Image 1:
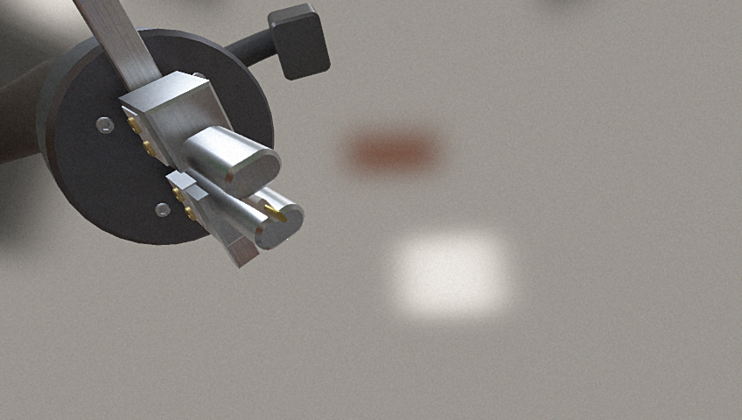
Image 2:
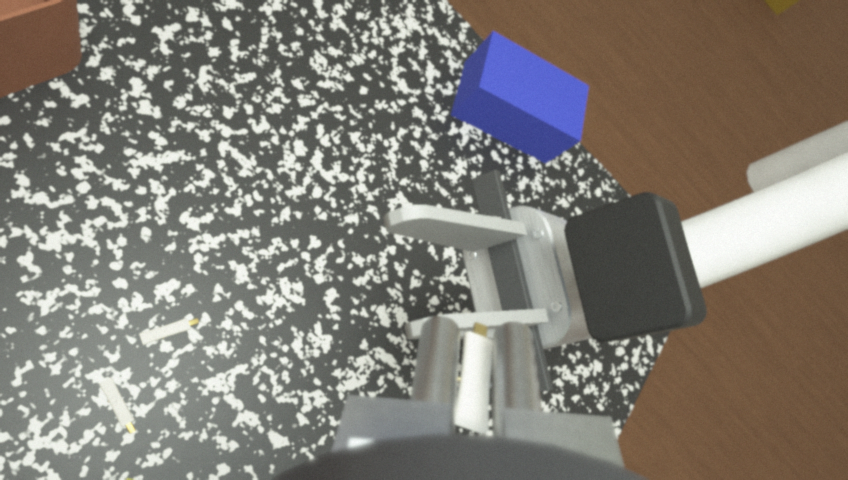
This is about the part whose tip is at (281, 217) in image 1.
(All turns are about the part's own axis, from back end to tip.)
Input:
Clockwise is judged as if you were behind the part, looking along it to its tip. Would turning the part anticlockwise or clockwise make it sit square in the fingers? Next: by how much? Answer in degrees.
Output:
Anticlockwise, 17 degrees
